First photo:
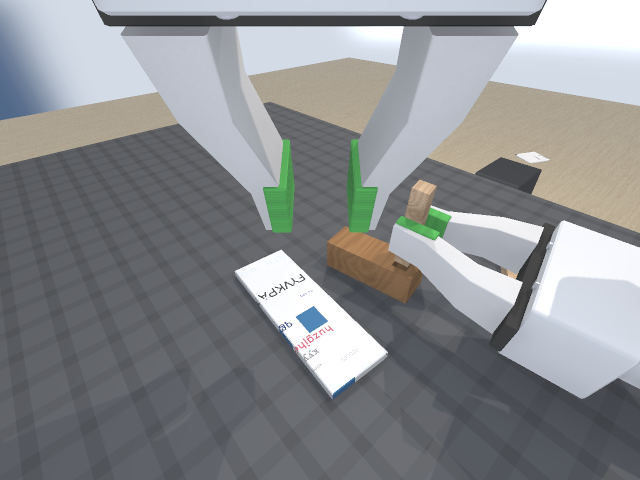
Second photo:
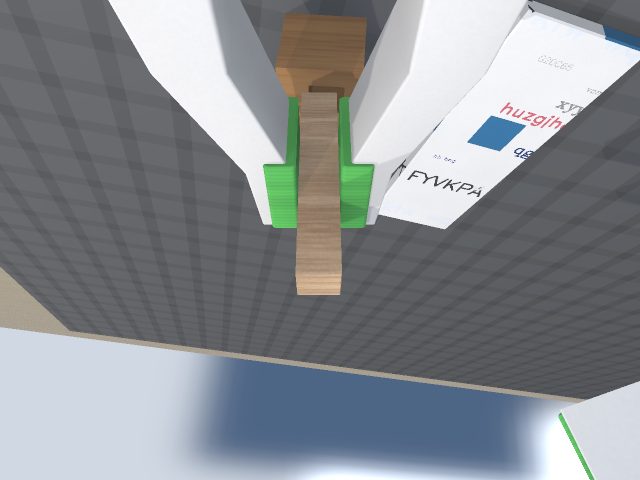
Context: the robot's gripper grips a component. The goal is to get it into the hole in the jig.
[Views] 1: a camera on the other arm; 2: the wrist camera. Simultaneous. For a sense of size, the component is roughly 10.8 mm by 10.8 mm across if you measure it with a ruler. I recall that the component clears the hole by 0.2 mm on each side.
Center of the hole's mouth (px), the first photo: [402, 264]
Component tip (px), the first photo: [404, 259]
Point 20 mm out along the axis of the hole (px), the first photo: [406, 242]
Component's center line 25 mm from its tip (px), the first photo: [411, 234]
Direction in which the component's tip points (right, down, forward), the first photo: [0.00, 0.71, 0.71]
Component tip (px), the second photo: [319, 106]
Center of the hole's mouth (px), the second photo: [326, 99]
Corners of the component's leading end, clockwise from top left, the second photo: [301, 92], [336, 92], [335, 118], [302, 118]
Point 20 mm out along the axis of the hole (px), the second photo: [320, 149]
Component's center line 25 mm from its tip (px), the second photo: [319, 165]
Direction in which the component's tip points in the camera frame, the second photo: [0.00, -0.84, 0.54]
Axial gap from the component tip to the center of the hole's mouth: 3.0 mm
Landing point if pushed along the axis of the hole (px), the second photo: [319, 98]
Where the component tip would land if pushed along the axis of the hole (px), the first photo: [403, 262]
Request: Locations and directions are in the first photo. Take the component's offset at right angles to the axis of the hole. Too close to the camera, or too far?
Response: Too far.
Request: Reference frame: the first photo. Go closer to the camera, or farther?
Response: Closer.
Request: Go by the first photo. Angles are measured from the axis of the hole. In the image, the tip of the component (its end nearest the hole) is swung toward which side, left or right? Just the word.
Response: left
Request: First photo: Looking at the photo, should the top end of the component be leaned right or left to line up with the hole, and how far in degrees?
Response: Left, 3.2°
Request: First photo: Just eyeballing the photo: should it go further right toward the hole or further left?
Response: It should go further left.
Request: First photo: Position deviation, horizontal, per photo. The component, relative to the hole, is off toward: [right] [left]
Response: Right
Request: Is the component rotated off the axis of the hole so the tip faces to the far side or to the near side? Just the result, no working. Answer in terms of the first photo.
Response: Far side
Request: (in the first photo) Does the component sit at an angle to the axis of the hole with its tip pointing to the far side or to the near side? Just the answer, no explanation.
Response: Far side
